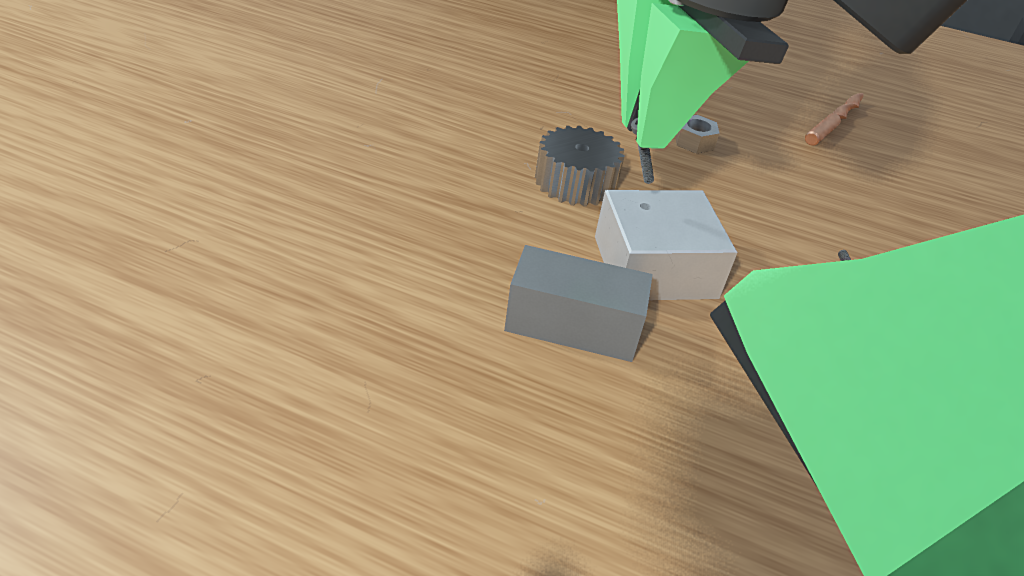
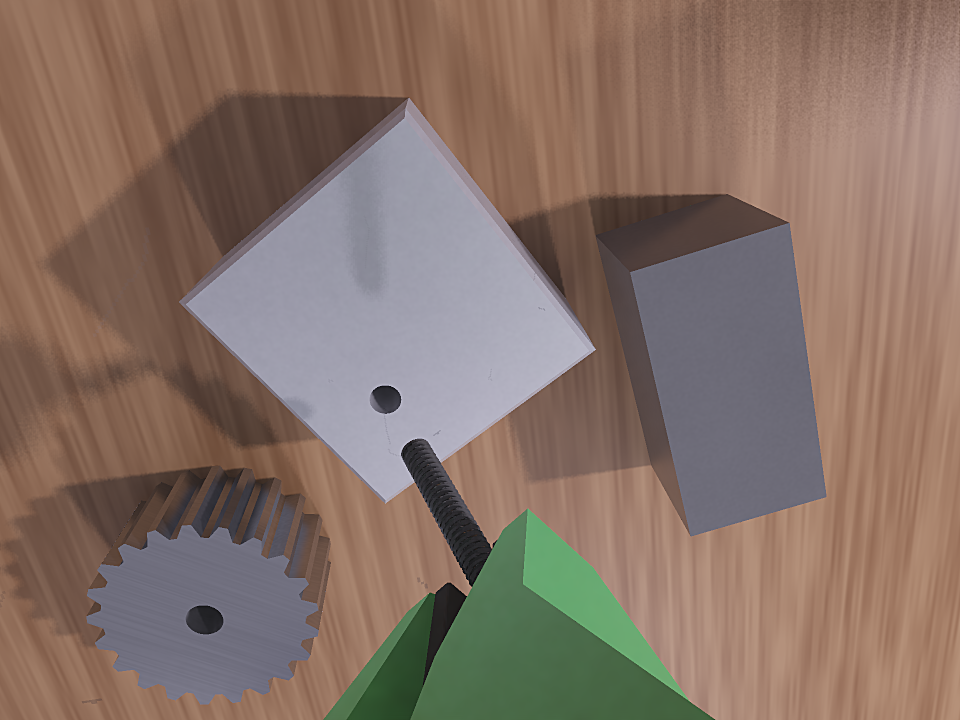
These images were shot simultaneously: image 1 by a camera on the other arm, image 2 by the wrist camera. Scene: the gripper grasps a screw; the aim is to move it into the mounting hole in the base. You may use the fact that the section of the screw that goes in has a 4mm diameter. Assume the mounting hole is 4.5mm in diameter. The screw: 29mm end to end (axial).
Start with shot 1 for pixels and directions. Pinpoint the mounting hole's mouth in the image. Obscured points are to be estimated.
(645, 206)

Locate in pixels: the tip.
(649, 180)

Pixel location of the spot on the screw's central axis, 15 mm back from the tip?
(644, 152)

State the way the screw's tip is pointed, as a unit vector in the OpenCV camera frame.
[0.25, 0.57, 0.78]

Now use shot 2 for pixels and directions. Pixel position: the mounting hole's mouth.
(385, 399)

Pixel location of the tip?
(415, 450)

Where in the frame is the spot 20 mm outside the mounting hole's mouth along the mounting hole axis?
(377, 472)

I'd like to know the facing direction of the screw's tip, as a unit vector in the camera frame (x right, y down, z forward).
[-0.41, -0.52, 0.75]

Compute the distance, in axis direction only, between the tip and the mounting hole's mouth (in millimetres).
15 mm

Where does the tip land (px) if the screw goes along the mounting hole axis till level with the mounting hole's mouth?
(416, 400)

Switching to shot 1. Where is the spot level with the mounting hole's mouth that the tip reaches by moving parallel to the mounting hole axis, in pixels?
(640, 211)

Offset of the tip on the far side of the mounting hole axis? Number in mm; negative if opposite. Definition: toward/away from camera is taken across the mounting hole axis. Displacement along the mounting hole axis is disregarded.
-4

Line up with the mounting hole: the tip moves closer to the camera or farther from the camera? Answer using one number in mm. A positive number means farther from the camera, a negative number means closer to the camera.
4

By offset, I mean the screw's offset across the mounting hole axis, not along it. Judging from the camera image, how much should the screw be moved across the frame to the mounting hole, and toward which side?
1 mm toward the right

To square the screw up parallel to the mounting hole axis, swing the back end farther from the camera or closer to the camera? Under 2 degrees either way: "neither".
Farther

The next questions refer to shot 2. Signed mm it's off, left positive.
-4 mm

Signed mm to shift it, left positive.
4 mm
